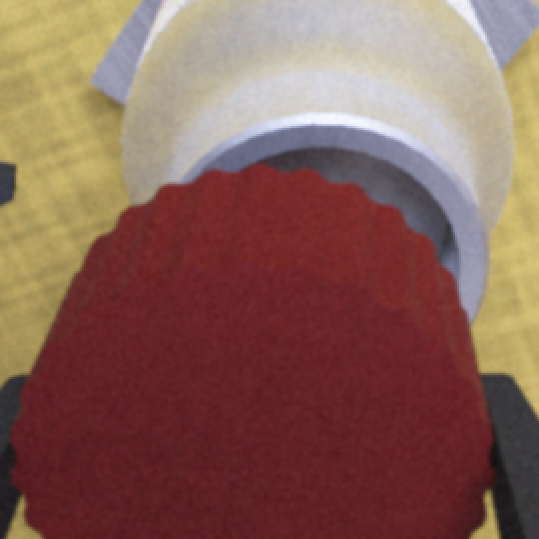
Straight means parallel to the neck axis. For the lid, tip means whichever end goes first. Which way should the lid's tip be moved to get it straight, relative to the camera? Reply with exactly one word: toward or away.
toward
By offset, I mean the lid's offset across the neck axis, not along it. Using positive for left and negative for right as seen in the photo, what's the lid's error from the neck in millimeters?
+6.7 mm
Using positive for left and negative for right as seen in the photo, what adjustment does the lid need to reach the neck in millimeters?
-6.7 mm
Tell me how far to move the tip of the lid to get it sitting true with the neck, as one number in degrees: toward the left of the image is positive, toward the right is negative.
1.5°
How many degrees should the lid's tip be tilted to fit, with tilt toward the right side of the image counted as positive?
-1.5°
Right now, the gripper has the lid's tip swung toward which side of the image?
Right
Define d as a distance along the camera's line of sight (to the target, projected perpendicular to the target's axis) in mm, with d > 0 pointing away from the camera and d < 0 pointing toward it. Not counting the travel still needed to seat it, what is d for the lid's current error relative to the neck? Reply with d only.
1.8
